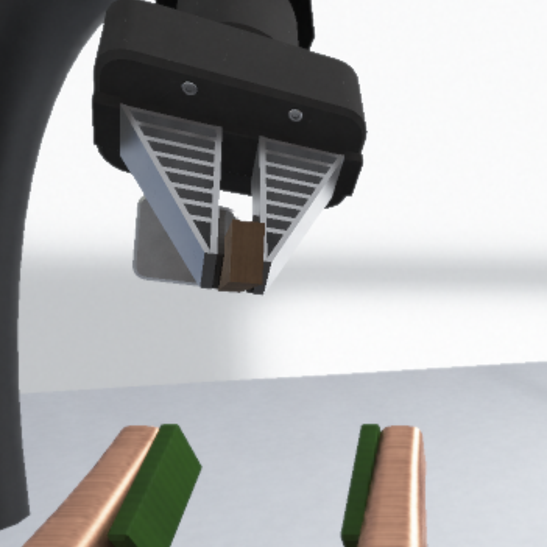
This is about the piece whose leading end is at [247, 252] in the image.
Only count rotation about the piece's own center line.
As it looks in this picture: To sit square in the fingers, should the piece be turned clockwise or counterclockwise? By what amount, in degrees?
Clockwise, 2°
